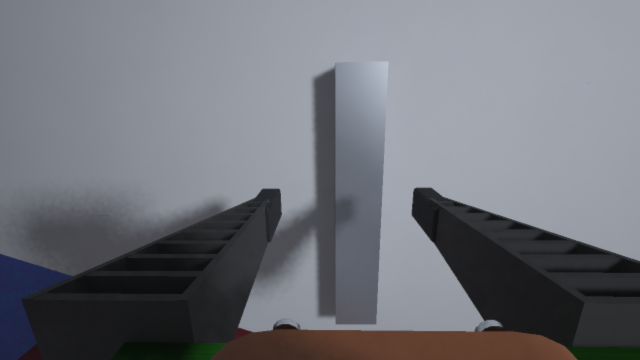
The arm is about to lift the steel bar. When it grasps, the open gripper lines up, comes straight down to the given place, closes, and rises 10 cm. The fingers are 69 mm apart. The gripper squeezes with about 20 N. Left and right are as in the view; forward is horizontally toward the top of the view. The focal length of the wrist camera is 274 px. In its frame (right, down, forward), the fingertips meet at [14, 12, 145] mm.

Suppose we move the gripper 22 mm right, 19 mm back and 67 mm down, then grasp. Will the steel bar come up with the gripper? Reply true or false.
true

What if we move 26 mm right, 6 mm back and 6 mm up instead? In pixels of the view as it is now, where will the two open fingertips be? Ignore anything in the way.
[329, 217] and [465, 217]

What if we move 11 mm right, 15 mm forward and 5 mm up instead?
[301, 177] and [440, 176]

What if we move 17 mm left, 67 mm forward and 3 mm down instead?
[242, 67] and [387, 65]

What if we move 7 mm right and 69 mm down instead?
[304, 171] and [393, 170]

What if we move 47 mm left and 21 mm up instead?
[172, 217] and [321, 217]

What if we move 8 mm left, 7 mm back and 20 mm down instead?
[274, 202] and [388, 201]

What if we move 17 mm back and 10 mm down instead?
[285, 223] and [404, 223]
